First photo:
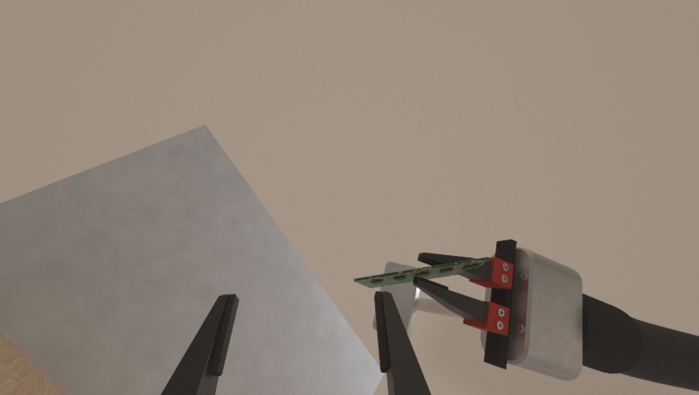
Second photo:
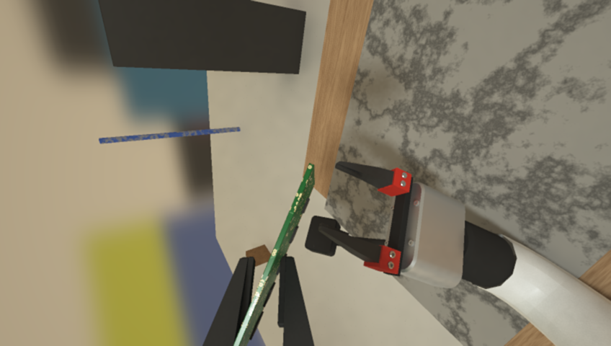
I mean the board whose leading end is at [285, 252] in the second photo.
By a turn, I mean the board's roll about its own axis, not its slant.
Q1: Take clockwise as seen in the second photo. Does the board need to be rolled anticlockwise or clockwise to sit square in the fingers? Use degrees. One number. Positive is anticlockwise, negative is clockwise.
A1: 23
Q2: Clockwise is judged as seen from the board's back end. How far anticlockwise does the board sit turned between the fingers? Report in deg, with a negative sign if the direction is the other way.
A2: -23
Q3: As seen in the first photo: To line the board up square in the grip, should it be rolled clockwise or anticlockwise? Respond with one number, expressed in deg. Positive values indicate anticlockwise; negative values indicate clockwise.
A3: -23
